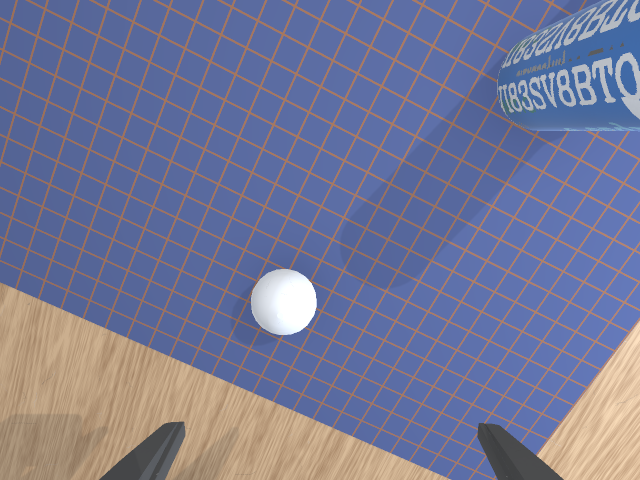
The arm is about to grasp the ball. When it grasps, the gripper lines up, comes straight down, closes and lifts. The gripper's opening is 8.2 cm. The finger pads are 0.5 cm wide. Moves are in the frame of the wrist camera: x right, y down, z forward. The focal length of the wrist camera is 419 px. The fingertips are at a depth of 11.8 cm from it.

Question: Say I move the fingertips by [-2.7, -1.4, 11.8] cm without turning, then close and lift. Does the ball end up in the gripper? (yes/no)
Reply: no

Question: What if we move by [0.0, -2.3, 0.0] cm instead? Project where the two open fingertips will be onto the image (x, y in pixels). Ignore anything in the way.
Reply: [185, 348] and [477, 348]

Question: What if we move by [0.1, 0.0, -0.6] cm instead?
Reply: [182, 438] and [490, 439]

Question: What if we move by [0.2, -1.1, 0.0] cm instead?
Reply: [191, 389] and [483, 390]

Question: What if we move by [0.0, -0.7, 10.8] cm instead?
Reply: [249, 326] and [401, 326]

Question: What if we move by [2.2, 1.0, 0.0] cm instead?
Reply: [262, 462] and [555, 464]

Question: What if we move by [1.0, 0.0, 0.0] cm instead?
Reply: [220, 427] and [513, 429]
